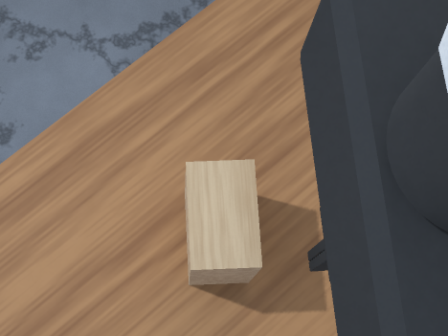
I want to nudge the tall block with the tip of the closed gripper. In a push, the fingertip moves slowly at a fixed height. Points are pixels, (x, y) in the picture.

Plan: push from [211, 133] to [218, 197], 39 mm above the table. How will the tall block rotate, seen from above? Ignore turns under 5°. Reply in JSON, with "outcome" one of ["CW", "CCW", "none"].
{"outcome": "none"}

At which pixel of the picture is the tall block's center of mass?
[219, 226]

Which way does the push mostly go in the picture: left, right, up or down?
down
